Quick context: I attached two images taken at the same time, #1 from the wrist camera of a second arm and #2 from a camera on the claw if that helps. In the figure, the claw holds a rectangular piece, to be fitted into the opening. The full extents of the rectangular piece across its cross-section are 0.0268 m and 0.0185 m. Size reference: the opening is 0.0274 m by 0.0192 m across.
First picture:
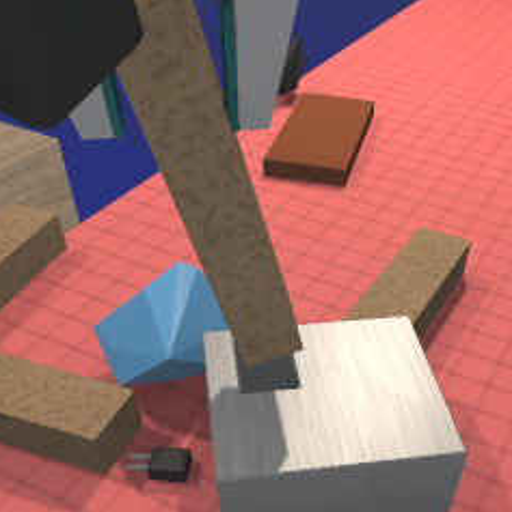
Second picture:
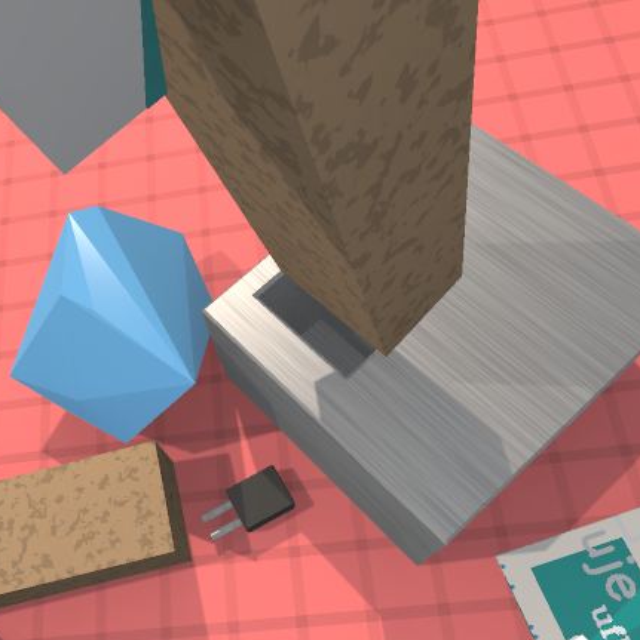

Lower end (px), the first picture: [268, 331]
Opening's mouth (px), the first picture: [265, 362]
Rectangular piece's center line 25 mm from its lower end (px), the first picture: [243, 265]
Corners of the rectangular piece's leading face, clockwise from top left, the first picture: [236, 315], [289, 298], [304, 349], [245, 367]
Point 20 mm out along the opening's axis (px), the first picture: [263, 315]
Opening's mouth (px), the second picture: [332, 305]
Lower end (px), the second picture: [366, 272]
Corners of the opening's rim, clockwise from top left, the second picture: [257, 295], [320, 241], [412, 316], [346, 375]
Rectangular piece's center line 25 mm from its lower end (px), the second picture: [343, 202]
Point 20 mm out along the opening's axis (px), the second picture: [334, 248]
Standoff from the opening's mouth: 0.0191 m
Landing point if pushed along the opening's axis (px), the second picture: [359, 324]
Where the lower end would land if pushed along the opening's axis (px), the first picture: [270, 376]
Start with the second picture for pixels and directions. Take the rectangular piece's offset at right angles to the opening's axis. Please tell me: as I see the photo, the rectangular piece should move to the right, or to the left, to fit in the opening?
To the left
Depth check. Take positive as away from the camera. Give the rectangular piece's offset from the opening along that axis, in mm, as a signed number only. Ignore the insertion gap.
-4.4
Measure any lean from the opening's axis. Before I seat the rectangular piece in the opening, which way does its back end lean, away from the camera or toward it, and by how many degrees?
Toward the camera, by 11 degrees.
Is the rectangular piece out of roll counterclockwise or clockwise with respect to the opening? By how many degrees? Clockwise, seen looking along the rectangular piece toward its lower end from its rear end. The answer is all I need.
1° counterclockwise
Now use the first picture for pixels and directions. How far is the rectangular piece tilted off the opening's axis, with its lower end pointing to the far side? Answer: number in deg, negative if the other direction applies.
+1
